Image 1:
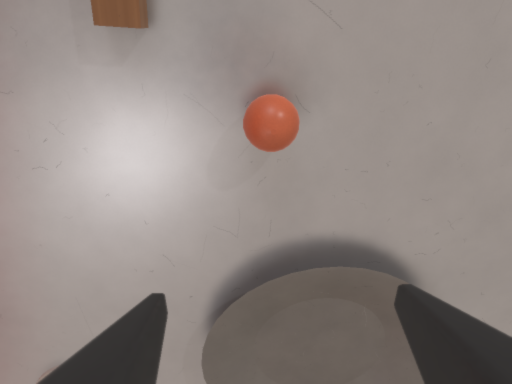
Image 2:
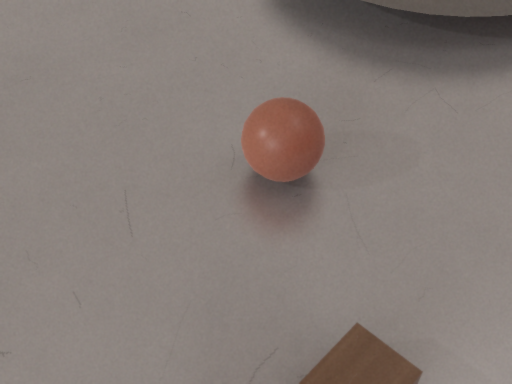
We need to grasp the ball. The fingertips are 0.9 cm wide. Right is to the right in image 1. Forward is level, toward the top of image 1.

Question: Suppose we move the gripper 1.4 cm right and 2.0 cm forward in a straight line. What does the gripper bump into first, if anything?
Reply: Nothing
